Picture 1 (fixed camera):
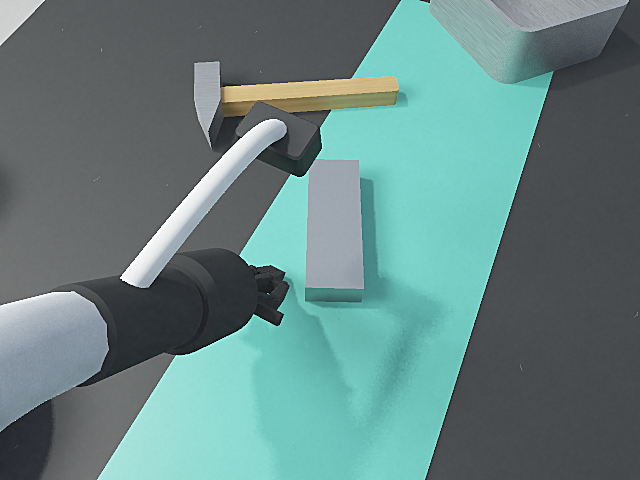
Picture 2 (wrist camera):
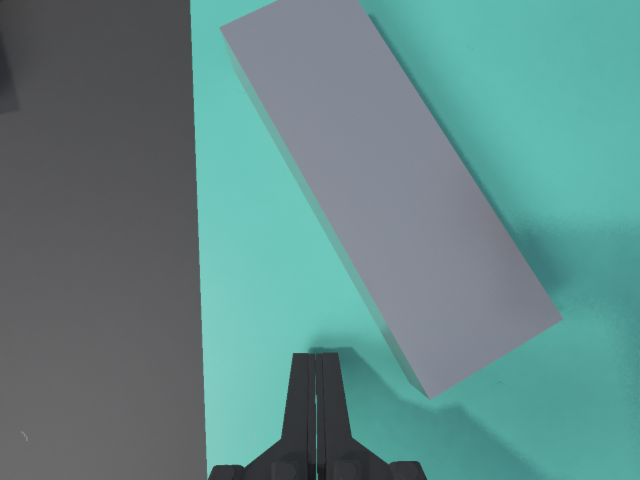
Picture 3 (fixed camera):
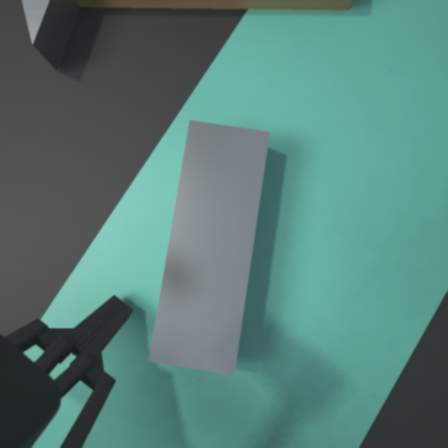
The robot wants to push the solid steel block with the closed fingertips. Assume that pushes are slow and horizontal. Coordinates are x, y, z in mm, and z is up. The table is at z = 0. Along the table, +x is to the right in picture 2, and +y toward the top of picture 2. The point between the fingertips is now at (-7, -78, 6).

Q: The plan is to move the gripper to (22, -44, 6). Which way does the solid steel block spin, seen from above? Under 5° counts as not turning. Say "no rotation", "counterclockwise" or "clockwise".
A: counterclockwise
